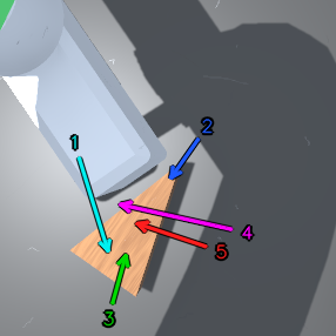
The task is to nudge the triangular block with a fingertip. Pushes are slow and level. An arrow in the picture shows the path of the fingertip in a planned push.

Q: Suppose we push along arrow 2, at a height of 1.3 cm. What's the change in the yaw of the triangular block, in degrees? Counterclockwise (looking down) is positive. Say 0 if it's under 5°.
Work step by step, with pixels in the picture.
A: The push goes from (198, 139) to (171, 177).
In the picture, it goes mostly down.
The center of mass is at (132, 233).
The push's line passes through the center of mass.
Pushing down, through the center of mass, slides it with almost no turn.
Answer: 0
